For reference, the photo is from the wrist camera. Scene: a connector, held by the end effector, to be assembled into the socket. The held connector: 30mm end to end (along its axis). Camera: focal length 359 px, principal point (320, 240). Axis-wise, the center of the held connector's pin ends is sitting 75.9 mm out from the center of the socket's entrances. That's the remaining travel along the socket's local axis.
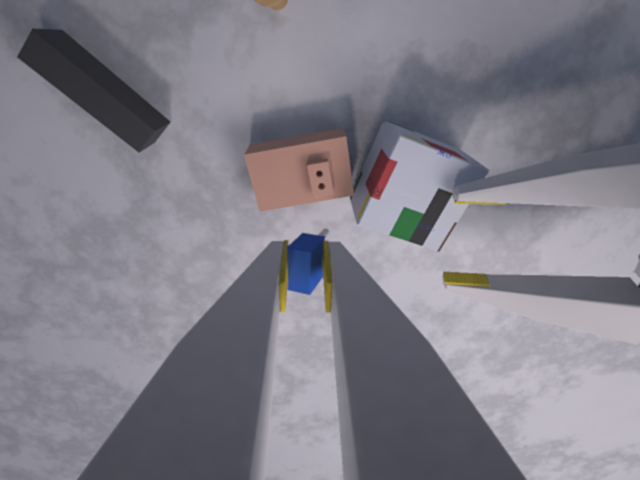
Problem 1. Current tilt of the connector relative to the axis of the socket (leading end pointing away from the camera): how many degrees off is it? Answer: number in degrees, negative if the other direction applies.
+8.6
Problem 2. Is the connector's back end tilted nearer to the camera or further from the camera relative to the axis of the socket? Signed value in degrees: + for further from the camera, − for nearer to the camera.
-8.6
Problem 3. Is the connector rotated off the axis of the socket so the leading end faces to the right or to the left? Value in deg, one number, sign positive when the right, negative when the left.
+20.2
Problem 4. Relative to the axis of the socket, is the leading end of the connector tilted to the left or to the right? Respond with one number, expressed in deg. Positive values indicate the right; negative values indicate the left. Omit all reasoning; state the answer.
+20.2
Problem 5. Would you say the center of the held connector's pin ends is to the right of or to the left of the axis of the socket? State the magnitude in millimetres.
0.3 mm left
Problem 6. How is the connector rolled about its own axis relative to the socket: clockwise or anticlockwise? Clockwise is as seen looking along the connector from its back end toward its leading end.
Clockwise
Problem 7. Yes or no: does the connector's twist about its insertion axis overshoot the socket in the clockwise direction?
Yes
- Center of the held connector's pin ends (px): (325, 240)
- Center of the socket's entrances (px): (320, 180)
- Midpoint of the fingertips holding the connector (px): (305, 253)
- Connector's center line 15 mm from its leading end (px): (313, 254)
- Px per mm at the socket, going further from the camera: 1.6
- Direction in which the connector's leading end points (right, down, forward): [0.33, -0.36, 0.87]
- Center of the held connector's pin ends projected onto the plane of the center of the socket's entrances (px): (319, 179)
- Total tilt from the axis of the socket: 21.9°
